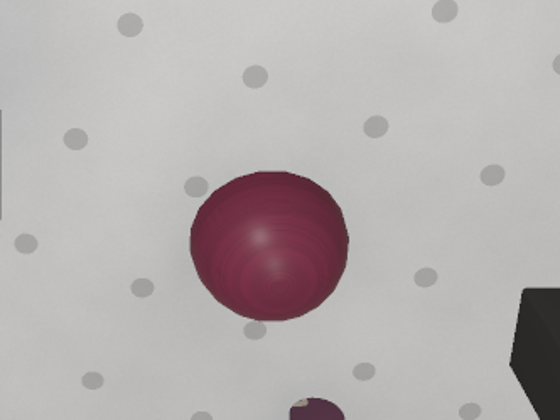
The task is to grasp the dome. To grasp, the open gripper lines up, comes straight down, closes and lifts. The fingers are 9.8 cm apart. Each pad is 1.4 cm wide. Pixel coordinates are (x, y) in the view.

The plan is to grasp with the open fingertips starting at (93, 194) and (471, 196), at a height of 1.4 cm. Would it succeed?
No.
